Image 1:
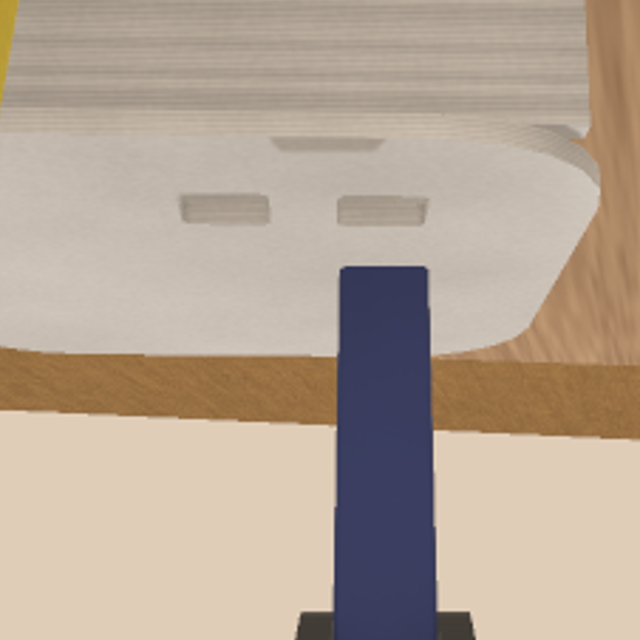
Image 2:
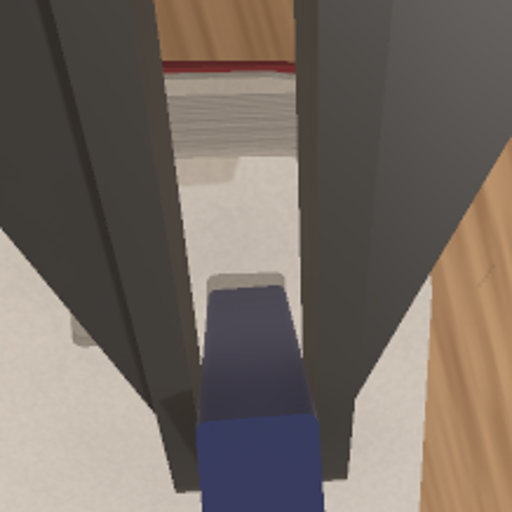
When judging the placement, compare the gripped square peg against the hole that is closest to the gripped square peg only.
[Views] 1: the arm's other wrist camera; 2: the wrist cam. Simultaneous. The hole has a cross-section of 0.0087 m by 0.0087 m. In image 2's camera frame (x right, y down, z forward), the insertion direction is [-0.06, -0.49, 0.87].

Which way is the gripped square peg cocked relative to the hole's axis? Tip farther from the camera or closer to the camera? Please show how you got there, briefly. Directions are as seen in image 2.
If it were straight, the gripped square peg would be seen about 30° from end-on
It's seen about 11° from end-on
Its rear end leans 30 - 11 = 19° closer to the camera, so its tip points farther from the camera
Answer: farther
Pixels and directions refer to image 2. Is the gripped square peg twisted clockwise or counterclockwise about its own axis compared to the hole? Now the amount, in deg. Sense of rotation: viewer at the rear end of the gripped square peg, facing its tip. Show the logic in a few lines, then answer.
Across its tip, its midline runs from (210,328) to (288,322)
Matched to the hole, that would run from (210,326) to (288,324)
So it's rolled about 3° counterclockwise
Answer: 3 degrees counterclockwise
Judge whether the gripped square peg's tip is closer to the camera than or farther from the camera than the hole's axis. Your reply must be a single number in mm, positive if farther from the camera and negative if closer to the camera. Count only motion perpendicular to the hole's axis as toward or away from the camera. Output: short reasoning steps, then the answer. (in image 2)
Image 2: tip at (249,325), hole at (246,307)
Image 1: tip at (384,292), hole at (382,211)
Let g be the gap along the axis, d the offset away from image 2's camera, and s the offset to the right in image 2
s ≈ 0.1 mm
In image 2 it looks 1.9 mm out along the axis: 0.49 g + 0.87 d = 1.9
In image 1 it looks 7.4 mm out along the axis: 0.94 g + 0.34 d = 7.4
Solving: g = 8.9 mm, d = -2.8 mm
Answer: -2.8
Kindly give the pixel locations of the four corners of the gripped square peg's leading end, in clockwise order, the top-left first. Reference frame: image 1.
(338,266), (429,265), (426,316), (341,317)
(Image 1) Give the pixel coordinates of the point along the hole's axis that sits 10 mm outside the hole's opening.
(382,311)
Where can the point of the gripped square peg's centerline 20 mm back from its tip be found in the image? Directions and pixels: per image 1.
(384,483)
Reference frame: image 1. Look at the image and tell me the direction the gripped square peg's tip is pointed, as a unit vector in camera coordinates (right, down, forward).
[0.00, -0.83, 0.55]
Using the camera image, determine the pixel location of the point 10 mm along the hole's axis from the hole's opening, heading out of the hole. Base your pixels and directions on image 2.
(250,354)
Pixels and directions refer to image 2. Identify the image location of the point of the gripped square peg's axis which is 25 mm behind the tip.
(253,379)
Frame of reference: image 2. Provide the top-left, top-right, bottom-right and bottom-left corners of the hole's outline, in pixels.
(206,274), (285,272), (285,340), (208,342)
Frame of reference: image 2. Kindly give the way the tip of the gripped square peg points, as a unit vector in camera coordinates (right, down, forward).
[-0.04, -0.18, 0.98]
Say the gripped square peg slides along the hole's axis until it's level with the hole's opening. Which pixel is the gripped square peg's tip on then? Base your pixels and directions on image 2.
(246,285)
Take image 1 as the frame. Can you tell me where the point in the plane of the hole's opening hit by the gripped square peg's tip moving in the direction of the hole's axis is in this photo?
(383,201)
